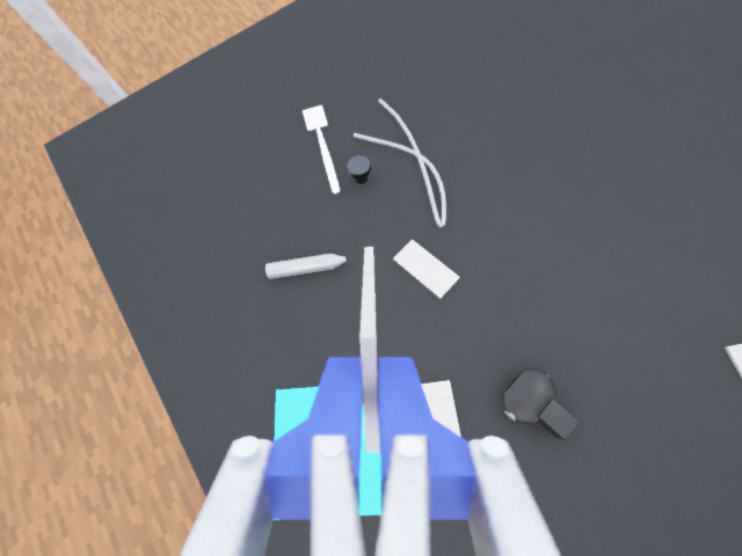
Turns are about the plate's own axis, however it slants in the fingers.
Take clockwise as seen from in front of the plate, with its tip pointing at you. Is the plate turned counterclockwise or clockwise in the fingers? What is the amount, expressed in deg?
2° clockwise
